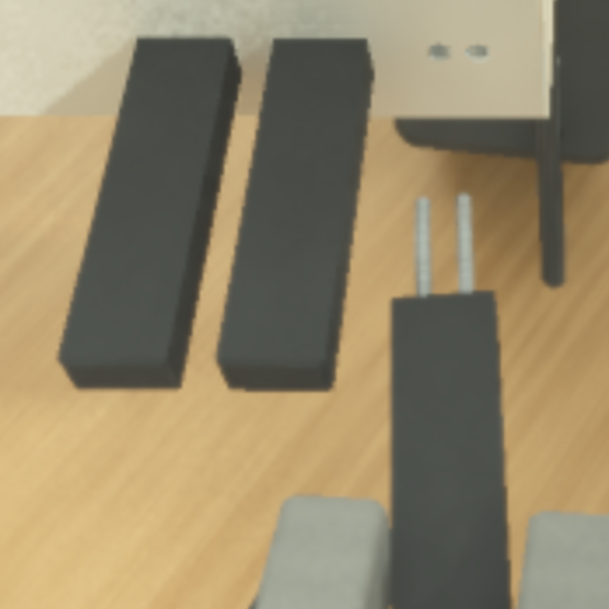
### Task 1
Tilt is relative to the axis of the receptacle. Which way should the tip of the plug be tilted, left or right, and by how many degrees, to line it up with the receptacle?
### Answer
Right, 5 degrees
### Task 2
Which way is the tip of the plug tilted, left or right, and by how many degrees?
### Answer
Left, 5 degrees
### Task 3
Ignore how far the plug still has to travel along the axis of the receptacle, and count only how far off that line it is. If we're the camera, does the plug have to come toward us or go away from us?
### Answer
toward us
